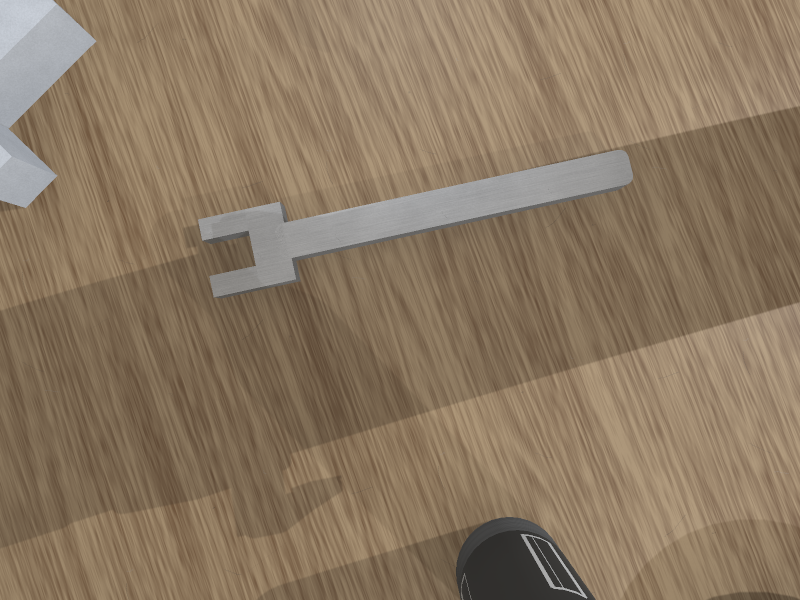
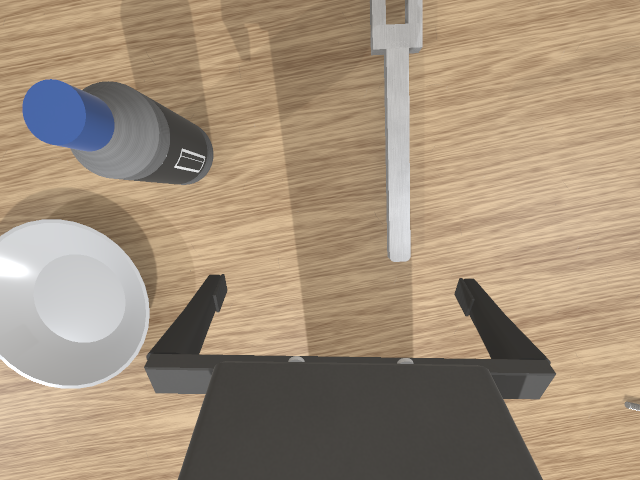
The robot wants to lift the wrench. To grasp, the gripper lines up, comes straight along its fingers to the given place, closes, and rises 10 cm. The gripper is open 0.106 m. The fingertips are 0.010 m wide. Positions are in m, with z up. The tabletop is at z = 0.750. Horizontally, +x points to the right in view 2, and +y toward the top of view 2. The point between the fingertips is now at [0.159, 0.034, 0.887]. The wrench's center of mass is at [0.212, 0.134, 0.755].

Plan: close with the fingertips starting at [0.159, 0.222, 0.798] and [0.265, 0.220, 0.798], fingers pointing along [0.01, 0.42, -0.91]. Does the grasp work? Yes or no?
No
